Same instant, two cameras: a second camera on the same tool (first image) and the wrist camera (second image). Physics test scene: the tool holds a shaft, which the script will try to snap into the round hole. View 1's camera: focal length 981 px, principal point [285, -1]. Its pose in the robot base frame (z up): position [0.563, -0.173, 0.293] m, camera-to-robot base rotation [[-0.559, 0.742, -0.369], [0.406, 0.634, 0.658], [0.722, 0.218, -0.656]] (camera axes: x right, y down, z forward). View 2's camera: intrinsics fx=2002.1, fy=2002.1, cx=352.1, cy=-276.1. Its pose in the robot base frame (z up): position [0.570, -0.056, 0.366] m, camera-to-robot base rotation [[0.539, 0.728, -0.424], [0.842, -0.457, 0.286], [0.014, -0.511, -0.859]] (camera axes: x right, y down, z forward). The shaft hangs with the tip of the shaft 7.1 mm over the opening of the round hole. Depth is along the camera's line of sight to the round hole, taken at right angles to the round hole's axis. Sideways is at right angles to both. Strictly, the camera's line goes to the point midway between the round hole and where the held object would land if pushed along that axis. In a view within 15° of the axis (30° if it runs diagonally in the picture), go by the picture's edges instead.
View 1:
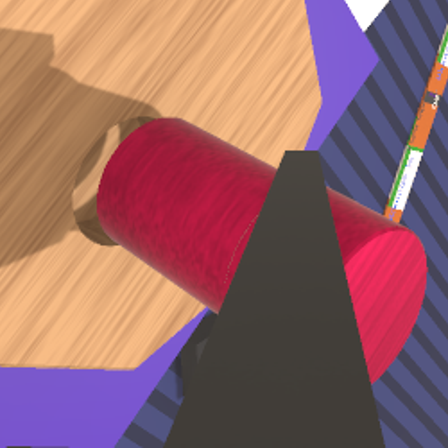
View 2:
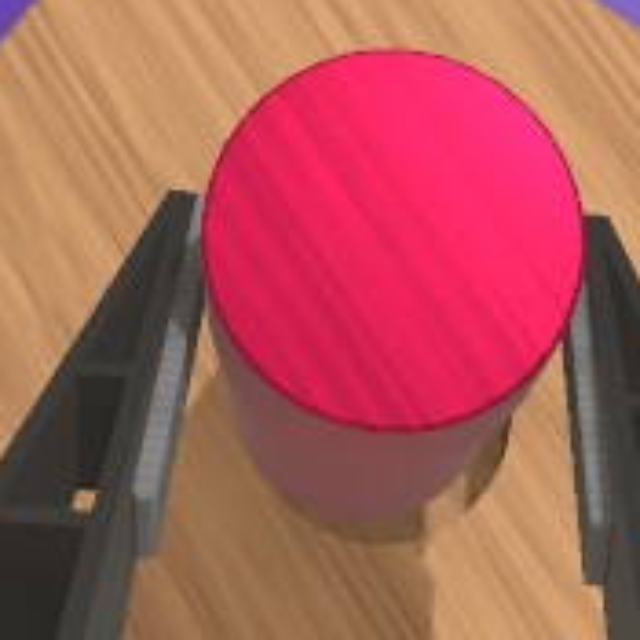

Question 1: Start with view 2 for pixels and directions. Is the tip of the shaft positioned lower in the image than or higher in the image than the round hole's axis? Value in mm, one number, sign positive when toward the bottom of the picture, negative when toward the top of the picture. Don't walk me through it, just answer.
-1.1
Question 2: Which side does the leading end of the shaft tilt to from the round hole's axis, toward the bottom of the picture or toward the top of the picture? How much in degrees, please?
2° up
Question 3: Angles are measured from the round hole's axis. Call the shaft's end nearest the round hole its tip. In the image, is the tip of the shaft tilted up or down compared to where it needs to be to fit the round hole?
up
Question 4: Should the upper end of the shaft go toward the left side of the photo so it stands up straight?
Yes
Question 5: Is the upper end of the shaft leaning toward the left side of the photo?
No
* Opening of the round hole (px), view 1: [129, 181]
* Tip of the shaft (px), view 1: [154, 181]
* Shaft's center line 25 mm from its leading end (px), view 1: [234, 231]
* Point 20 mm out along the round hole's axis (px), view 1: [191, 215]
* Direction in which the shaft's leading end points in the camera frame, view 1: [-0.70, -0.25, 0.67]
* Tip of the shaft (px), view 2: [361, 378]
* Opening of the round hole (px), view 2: [380, 404]
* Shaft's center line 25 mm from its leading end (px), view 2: [373, 325]
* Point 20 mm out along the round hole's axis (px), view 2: [385, 360]
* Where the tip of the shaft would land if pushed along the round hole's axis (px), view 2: [360, 393]
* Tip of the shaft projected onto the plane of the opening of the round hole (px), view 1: [132, 170]
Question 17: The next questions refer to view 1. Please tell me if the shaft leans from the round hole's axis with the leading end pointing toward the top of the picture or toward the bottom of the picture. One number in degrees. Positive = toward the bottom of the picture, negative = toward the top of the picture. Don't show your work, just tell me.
-2
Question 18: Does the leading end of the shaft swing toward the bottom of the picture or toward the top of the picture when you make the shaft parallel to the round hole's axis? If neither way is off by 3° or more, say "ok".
ok
